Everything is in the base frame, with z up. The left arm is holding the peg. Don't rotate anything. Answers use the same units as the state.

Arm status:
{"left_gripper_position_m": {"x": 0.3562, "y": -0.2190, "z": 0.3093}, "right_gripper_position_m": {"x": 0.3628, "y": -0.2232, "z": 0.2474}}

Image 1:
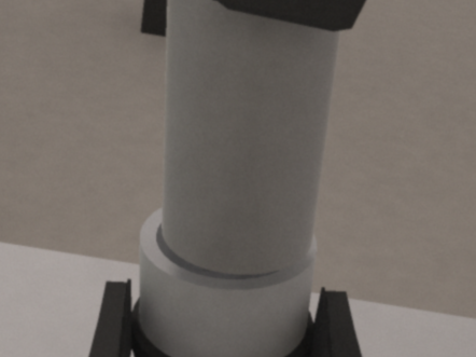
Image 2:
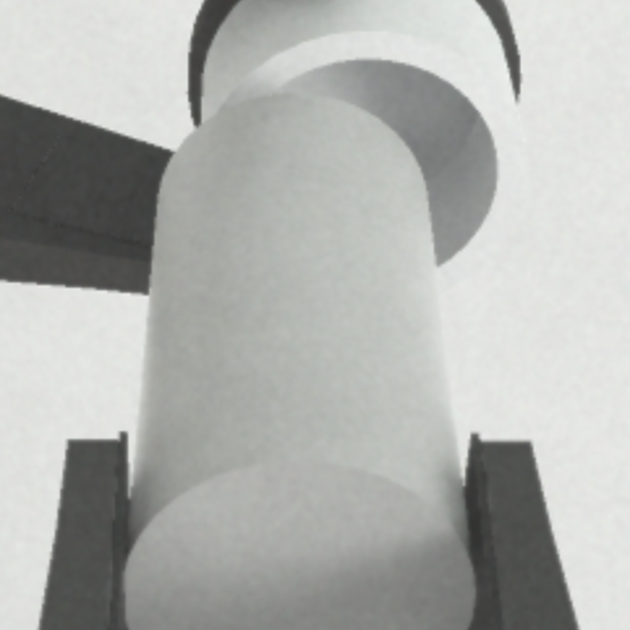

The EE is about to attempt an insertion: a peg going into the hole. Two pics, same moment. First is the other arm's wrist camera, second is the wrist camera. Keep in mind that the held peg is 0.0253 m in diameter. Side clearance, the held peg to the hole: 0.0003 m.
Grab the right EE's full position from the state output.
{"x": 0.3628, "y": -0.2232, "z": 0.2474}

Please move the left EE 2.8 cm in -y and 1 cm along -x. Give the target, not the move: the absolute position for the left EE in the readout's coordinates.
{"x": 0.3462, "y": -0.2470, "z": 0.3093}
